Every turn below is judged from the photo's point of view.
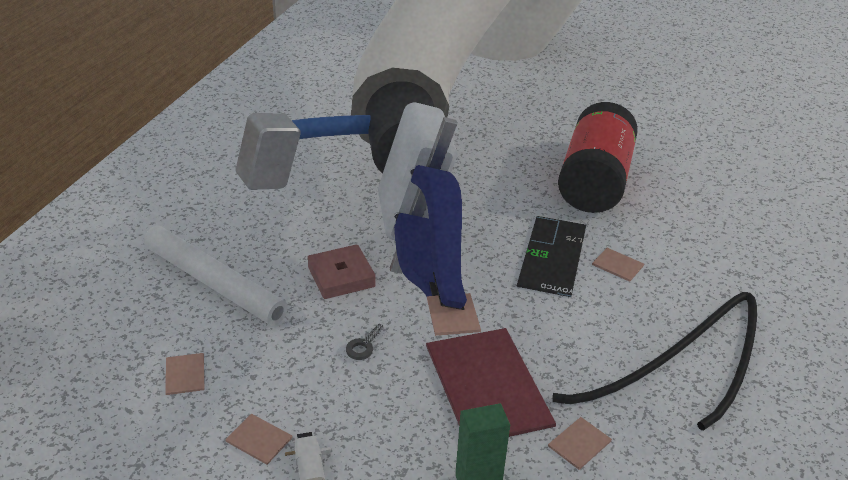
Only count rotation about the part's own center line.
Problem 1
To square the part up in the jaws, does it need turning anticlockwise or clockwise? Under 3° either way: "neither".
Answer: clockwise

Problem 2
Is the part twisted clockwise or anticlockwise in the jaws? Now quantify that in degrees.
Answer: anticlockwise, 18°
